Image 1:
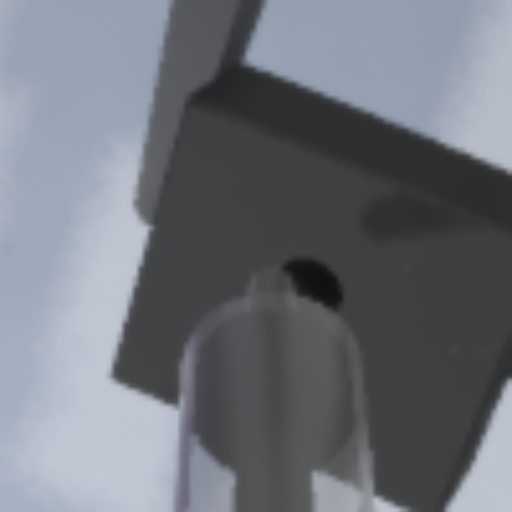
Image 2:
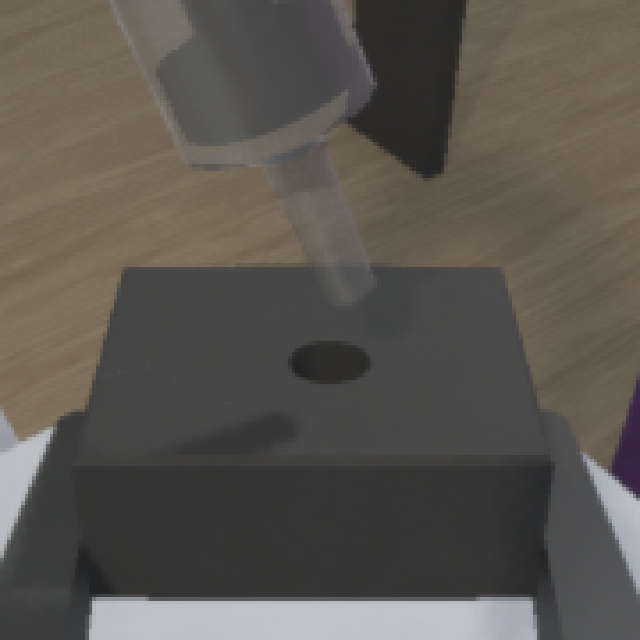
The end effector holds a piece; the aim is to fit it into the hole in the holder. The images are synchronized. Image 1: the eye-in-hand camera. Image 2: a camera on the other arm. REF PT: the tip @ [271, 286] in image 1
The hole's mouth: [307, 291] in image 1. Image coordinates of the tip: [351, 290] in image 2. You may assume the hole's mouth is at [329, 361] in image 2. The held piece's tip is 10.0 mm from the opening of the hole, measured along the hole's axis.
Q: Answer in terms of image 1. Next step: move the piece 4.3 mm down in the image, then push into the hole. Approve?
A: No. Tilt the piece's tail end 20° left and 6° up in the image, pivoting on its tip. Then make that move, and guide it straight in.
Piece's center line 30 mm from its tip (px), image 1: [273, 435]
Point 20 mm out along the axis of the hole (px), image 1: [243, 360]
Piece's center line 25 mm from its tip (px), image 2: [246, 44]
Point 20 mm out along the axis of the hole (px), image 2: [331, 172]
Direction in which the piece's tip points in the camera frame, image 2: [0.36, 0.75, 0.56]
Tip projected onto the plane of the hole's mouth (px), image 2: [349, 383]
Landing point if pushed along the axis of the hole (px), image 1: [302, 255]

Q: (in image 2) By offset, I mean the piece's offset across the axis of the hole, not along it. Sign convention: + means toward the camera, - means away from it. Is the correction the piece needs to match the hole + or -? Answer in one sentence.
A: The correction is -.
